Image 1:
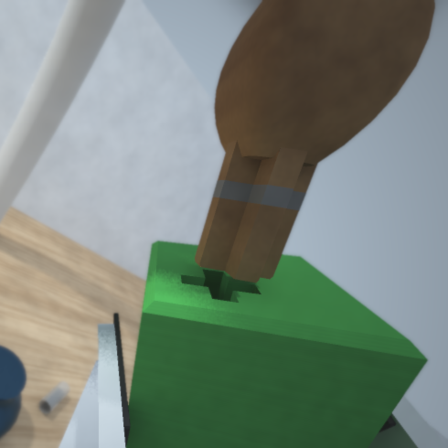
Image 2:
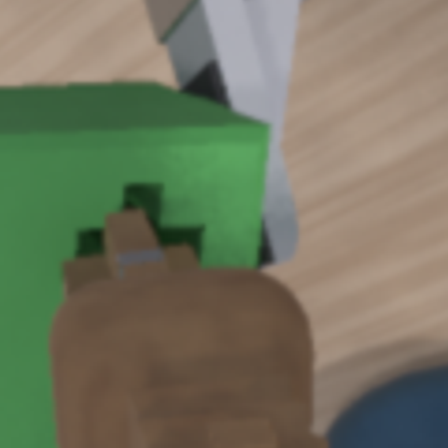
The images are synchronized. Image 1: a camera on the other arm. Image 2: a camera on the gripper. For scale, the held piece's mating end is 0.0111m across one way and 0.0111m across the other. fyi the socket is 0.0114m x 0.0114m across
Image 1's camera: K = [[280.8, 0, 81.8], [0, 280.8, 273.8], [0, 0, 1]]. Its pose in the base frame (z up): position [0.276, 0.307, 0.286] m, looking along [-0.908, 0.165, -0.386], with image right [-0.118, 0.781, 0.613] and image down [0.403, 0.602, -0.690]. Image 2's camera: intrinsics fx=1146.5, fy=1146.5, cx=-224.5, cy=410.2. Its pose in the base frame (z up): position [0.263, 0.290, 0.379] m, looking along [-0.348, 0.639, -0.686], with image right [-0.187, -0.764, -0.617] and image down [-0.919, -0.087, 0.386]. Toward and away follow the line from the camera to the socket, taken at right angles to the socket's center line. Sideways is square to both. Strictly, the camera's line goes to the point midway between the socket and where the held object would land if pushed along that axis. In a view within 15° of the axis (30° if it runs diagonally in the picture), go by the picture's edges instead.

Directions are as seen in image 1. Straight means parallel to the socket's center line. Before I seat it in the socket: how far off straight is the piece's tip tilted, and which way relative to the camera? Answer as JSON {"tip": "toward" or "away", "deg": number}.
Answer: {"tip": "toward", "deg": 7.8}
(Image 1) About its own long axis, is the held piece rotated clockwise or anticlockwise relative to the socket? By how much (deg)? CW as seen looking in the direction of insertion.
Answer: anticlockwise, 7.4°
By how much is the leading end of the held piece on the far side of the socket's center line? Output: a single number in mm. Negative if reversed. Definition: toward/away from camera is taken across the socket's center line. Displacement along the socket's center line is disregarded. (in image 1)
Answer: 2
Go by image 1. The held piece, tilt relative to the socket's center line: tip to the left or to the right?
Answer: left
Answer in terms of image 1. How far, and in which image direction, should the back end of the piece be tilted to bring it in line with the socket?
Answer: 3.0° to the left
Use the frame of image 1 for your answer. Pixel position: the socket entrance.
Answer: (218, 284)
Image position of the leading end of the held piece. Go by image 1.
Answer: (231, 270)
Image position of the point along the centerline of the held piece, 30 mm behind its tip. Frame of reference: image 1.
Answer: (307, 46)
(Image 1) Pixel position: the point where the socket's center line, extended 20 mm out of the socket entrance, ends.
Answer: (254, 146)
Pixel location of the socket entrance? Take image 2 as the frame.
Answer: (139, 246)
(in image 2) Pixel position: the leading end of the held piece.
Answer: (124, 268)
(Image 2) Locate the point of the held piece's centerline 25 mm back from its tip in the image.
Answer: (171, 395)
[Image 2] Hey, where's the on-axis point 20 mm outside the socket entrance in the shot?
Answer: (203, 307)
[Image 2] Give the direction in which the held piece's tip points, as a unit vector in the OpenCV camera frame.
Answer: [0.13, -0.47, 0.87]
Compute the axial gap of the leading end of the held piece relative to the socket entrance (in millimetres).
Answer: 2 mm
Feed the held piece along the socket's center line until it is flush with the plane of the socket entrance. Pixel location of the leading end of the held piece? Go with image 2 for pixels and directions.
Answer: (119, 263)
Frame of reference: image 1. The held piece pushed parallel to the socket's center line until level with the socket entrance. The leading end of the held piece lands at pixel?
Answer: (227, 281)
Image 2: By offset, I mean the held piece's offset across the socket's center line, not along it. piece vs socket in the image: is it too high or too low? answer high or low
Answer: low
